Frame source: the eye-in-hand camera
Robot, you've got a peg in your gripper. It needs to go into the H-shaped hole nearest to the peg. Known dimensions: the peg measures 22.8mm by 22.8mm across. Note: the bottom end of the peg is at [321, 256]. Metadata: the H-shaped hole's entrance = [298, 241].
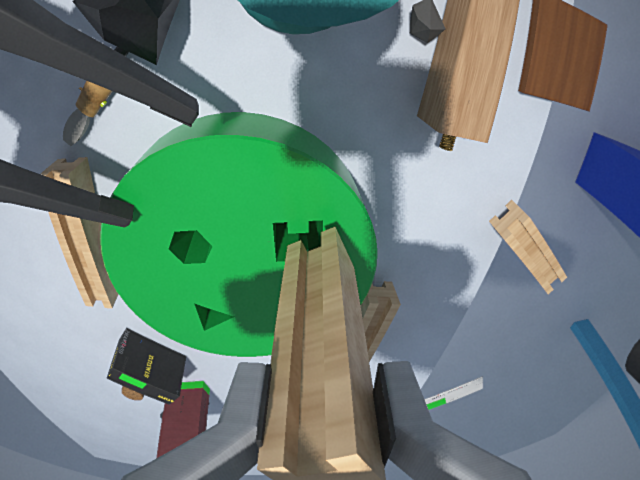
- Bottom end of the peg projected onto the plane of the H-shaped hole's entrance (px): [318, 241]
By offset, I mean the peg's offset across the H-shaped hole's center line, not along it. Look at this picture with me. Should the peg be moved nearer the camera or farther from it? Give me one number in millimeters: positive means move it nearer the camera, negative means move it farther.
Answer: +2 mm
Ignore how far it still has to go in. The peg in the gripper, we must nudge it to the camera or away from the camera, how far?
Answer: To the camera, 2 mm.
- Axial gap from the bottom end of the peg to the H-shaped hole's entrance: 11 mm
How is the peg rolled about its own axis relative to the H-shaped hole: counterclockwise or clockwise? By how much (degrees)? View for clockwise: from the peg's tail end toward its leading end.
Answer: Counterclockwise, 24 degrees
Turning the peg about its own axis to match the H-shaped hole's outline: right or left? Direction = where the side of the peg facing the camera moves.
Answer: Right
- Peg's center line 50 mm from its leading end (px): [323, 334]
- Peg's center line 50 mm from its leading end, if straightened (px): [337, 347]
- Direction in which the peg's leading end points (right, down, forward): [-0.01, -0.47, 0.88]
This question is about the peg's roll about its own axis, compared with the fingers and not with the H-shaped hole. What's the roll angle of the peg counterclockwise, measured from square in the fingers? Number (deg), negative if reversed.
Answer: 24
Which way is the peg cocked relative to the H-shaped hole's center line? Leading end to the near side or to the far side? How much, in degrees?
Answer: Far side, 9 degrees
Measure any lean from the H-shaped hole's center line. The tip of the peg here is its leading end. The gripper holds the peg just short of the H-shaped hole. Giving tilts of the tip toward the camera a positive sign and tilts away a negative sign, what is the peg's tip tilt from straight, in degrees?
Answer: -9°
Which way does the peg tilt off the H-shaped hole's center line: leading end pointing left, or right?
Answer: Right
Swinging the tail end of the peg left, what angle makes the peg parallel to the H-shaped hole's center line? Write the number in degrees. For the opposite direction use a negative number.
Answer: -5
